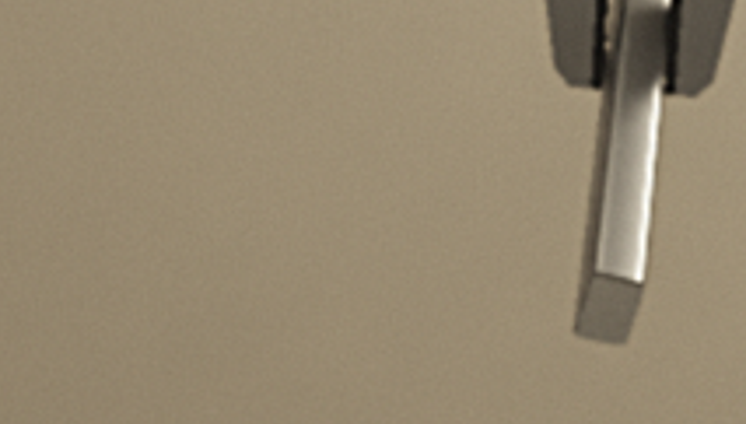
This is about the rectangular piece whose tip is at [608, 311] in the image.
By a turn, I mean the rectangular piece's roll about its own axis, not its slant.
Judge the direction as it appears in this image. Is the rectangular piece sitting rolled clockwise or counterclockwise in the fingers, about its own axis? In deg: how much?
Clockwise, 11°
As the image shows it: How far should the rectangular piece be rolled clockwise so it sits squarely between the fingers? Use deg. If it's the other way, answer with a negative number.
-11
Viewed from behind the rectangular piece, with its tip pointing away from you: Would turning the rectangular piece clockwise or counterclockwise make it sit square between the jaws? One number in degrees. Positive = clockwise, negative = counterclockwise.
11
